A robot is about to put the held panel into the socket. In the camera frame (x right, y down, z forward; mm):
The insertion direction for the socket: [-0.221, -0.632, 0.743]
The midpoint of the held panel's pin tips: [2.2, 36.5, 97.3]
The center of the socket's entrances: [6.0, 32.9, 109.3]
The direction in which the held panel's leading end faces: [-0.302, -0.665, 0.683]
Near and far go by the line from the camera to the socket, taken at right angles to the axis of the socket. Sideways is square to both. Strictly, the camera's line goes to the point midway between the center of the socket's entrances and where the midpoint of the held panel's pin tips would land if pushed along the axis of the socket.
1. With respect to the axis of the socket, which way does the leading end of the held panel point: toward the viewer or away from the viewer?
Toward
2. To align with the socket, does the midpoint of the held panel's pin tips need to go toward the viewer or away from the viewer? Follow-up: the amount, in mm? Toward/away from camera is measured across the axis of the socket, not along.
Away, 6 mm
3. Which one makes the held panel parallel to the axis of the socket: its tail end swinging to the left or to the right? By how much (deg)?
Left, 4 degrees
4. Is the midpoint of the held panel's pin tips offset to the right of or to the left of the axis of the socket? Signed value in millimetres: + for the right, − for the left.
-5
